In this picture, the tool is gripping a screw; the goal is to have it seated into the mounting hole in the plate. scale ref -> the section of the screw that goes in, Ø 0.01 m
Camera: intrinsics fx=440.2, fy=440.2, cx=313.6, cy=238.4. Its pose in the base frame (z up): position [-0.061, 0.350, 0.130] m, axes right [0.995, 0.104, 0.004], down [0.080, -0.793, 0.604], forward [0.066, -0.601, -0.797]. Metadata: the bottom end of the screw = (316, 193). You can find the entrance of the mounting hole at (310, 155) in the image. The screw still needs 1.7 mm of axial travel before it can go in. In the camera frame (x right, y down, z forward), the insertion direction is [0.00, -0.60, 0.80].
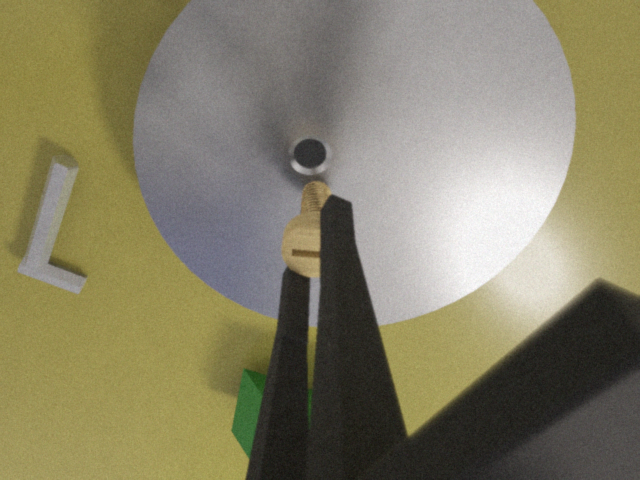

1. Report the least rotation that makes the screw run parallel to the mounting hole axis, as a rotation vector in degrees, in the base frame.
[0, 1, 0]

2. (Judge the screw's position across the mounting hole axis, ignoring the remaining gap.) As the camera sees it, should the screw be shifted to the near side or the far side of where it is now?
the near side

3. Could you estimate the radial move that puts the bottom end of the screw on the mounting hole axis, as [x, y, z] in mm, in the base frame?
[-3.5, 12.8, 0.0]

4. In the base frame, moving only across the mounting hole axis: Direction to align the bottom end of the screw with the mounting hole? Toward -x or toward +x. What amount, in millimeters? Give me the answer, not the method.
-x, 3.5 mm

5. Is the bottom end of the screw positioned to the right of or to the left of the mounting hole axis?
right

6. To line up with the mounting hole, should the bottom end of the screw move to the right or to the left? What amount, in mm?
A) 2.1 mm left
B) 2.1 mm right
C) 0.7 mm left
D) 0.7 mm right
A

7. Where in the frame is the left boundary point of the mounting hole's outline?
(293, 155)

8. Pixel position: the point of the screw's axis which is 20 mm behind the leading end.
(315, 228)

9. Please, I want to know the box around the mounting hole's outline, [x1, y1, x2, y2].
[293, 140, 326, 170]

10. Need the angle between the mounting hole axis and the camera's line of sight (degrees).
26.5 degrees

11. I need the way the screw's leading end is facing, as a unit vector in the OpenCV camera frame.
[0.02, -0.61, 0.80]

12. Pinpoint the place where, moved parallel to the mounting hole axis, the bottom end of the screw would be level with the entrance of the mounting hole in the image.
(316, 190)
